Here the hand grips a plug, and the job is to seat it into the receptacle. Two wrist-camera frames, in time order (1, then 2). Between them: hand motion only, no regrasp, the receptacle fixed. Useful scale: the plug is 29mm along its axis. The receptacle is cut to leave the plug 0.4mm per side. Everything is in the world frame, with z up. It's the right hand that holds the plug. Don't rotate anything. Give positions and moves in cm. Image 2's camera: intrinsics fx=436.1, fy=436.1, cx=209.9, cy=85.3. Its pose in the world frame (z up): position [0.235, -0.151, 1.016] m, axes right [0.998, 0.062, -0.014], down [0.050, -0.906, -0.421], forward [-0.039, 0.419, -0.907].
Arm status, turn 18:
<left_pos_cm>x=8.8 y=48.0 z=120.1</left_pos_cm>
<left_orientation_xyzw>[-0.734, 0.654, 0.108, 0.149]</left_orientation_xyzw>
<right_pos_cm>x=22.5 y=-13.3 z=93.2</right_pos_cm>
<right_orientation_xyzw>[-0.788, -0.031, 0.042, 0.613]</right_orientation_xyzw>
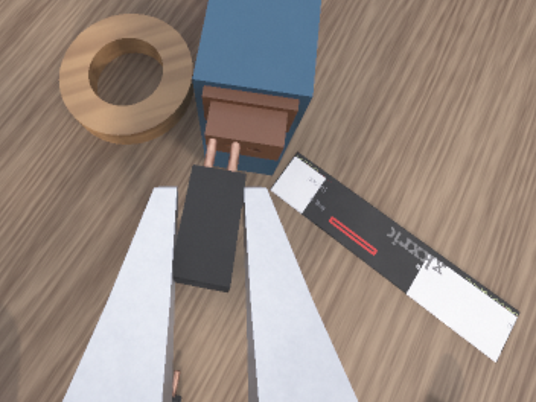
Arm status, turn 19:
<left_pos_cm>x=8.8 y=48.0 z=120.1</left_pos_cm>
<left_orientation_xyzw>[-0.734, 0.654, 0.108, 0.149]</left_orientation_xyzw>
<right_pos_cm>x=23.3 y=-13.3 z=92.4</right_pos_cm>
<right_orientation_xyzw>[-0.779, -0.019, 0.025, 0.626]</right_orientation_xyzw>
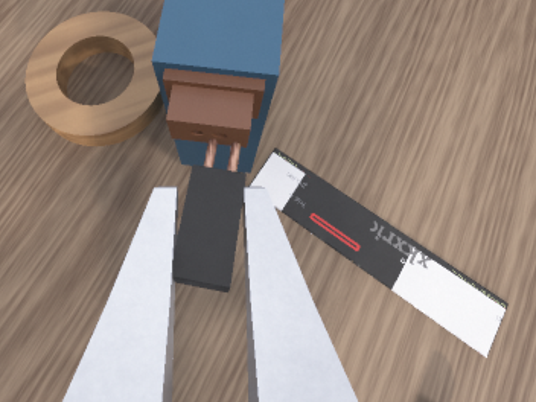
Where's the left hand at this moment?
x=8.8 y=48.0 z=120.1
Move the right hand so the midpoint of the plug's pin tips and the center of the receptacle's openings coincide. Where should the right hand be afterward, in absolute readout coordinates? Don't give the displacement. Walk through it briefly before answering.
Now at x=23.3 y=-13.3 z=92.4
Move by x=-0.4 y=0.2 z=0.0
x: 23.3 - 0.4 = 22.9
y: -13.3 + 0.2 = -13.1
z: 92.4 + 0.0 = 92.4
Answer: x=22.9 y=-13.1 z=92.4
